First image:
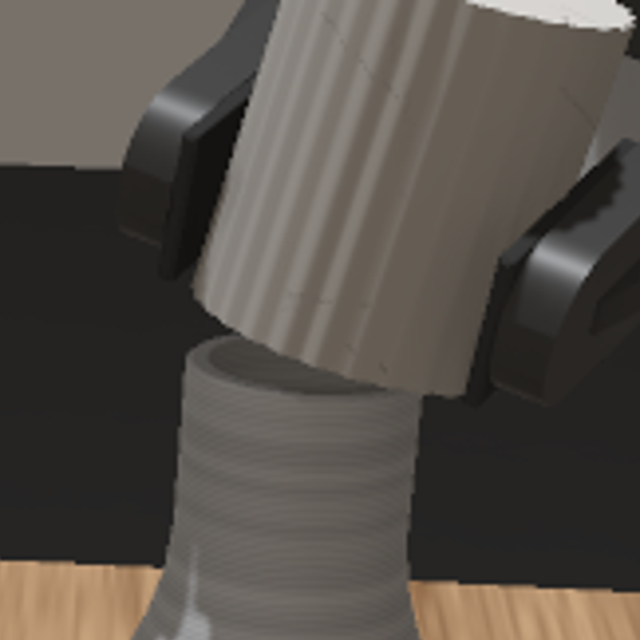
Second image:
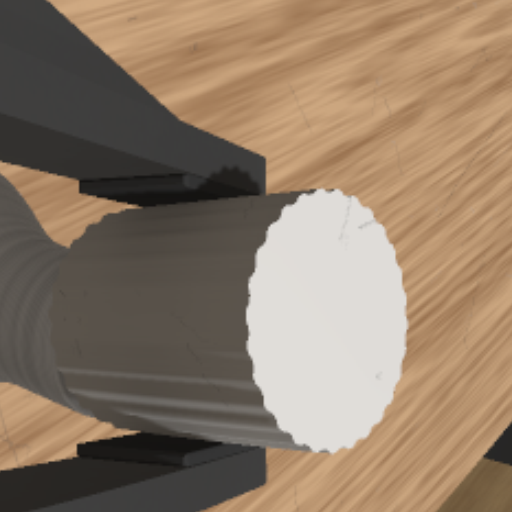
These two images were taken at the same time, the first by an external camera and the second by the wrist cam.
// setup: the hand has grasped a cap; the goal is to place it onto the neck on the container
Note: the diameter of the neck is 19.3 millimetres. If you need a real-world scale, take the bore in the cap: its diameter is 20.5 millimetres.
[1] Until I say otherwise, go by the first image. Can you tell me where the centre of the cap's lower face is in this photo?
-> (348, 331)
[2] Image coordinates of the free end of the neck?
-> (304, 361)
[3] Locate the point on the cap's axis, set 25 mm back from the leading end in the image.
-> (451, 27)
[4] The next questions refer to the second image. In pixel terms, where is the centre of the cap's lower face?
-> (137, 319)
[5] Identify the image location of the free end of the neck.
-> (115, 342)
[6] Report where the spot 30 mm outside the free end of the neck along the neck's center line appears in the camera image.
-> (317, 409)
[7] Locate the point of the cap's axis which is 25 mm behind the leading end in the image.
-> (301, 320)
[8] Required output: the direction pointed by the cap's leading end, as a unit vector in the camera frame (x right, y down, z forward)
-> [-0.82, 0.09, 0.57]
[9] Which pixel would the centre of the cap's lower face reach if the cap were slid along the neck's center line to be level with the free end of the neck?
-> (119, 313)
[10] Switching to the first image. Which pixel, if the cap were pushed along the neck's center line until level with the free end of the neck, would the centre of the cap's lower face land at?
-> (345, 369)
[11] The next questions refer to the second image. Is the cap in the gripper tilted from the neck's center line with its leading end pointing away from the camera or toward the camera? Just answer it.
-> away
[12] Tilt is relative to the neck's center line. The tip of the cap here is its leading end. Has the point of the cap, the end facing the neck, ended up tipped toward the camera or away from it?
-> Away from it
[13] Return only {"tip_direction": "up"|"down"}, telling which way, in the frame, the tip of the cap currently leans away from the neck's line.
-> {"tip_direction": "down"}
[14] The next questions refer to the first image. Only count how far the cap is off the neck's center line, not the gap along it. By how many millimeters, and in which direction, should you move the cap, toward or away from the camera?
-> 1.4 mm away from the camera
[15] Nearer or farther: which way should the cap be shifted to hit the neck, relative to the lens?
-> Farther
